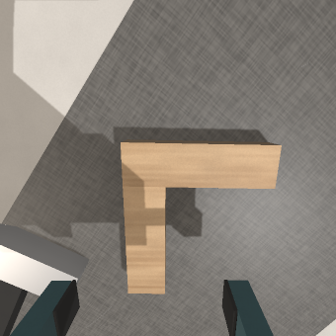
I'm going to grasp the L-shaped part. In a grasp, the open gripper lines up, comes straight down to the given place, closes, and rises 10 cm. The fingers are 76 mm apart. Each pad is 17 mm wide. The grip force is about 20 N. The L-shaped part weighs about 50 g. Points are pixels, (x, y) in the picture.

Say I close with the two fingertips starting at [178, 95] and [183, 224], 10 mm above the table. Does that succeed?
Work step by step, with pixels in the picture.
Way in: clear.
The fingers overlap it by 11 mm from their tips.
Width at the pads: 24 mm
Once gripped, the pads press on it head-on.
Weight: about 50 g
Center of mass: [173, 198], 23 mm horizontally from the middle of where it's gripped
The pads can hold that.
Answer: Yes.
